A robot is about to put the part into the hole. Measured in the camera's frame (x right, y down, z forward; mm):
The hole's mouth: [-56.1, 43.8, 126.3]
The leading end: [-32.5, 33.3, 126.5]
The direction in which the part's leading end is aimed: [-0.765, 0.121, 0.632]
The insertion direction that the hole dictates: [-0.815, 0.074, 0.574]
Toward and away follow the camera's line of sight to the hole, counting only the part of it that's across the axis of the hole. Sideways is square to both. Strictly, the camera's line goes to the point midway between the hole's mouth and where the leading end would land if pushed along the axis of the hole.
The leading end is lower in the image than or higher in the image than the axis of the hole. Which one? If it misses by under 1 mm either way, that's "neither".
higher

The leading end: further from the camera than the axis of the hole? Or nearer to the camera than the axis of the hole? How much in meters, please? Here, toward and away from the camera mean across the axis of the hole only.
further, 0.0095 m

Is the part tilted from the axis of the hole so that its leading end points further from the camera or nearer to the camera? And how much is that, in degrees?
further, 5.0°

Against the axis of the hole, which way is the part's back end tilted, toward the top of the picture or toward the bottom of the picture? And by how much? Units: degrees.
up, 0.9°
